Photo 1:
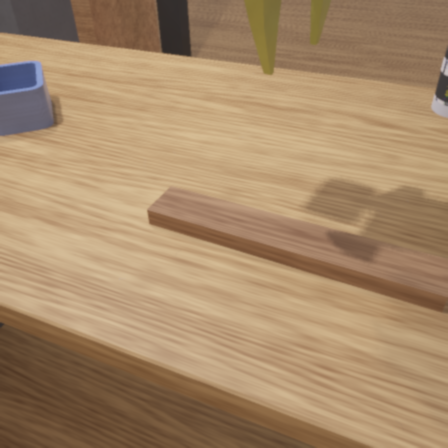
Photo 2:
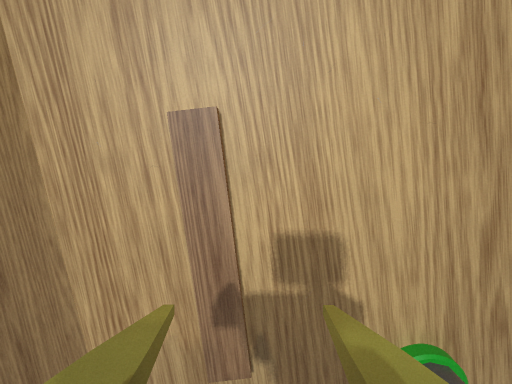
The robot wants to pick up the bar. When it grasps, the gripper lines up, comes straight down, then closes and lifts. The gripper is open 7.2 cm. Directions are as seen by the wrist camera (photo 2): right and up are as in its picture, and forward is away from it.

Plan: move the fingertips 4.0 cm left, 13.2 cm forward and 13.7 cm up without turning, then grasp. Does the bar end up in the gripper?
No

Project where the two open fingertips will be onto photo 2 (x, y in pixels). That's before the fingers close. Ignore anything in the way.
(169, 104) and (247, 105)

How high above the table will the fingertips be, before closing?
0.6 cm

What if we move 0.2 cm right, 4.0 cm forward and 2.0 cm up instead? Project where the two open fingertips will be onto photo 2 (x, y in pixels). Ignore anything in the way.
(194, 250) and (311, 251)

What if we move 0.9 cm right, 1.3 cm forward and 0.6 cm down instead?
(197, 309) and (333, 310)

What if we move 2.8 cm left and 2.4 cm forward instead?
(135, 292) and (263, 292)

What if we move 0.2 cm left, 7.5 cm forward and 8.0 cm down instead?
(199, 378) and (297, 378)

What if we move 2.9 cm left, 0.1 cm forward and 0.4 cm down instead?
(115, 316) and (262, 316)

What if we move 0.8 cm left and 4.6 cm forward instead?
(181, 281) and (294, 281)

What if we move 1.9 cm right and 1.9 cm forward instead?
(218, 295) and (349, 295)
